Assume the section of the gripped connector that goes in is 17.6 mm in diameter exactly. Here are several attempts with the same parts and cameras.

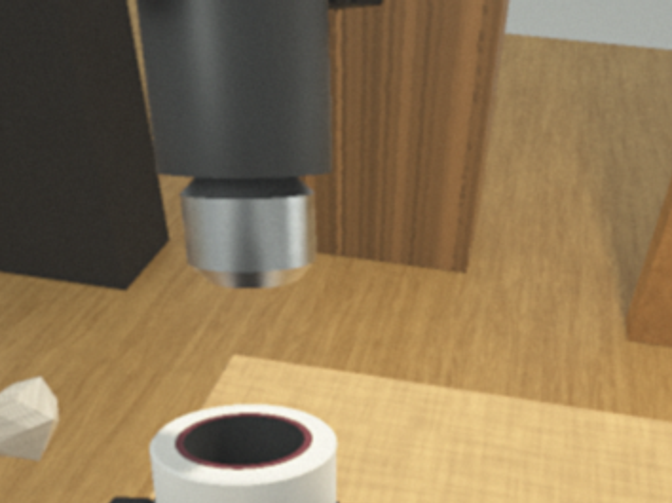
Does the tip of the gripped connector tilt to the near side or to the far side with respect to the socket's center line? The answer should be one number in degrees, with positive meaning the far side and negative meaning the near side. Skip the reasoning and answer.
-2
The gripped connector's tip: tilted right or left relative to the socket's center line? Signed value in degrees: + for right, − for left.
2
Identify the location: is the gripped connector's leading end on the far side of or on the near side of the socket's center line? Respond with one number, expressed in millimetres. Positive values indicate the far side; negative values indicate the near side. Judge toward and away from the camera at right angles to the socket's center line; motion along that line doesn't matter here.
1.1
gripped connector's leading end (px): (253, 279)
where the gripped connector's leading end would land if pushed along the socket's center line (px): (260, 435)
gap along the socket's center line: 24.0 mm

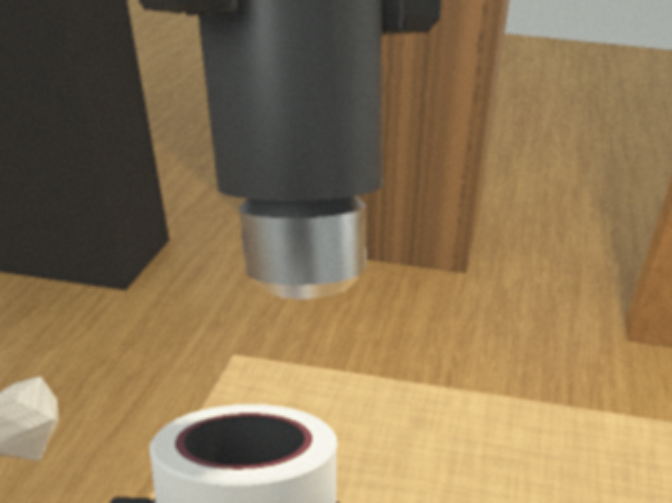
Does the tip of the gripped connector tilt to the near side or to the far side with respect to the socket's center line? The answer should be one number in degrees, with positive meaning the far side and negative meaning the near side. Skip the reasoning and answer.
2
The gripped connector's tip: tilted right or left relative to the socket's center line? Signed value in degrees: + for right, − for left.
3
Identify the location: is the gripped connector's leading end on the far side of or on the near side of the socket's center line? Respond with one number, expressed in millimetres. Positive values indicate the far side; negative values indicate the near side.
5.4
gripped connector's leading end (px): (307, 286)
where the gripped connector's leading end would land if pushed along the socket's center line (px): (307, 423)
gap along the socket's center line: 22.1 mm

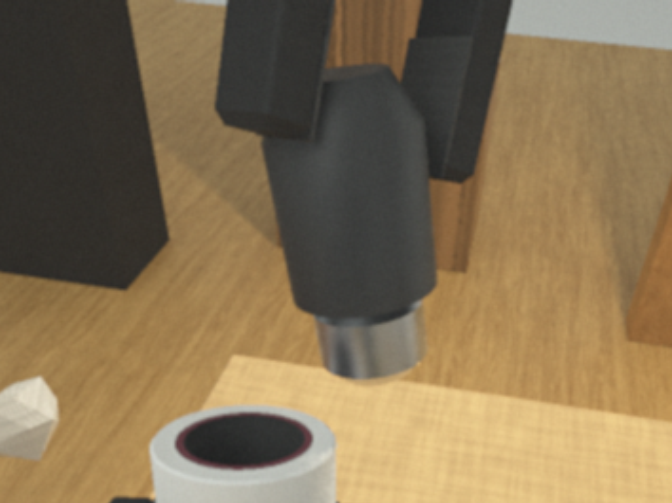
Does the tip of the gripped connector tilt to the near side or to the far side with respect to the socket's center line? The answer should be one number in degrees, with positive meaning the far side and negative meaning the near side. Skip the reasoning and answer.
7
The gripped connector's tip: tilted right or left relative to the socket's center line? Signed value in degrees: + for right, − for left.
10
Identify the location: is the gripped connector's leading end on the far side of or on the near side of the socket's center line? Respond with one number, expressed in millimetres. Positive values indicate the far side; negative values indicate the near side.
12.4
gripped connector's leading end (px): (376, 367)
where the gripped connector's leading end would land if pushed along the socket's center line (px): (374, 408)
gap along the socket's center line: 7.2 mm

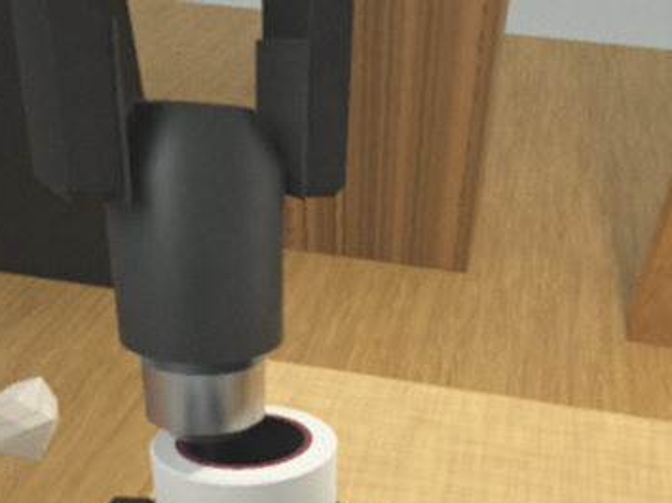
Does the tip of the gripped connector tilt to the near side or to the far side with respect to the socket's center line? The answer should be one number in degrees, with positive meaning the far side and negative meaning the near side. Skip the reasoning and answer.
1
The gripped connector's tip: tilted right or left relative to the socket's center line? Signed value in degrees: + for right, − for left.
-2
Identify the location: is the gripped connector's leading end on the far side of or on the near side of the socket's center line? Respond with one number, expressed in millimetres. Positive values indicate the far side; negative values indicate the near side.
1.4
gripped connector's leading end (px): (207, 424)
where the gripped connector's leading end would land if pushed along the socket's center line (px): (207, 437)
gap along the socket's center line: 2.0 mm
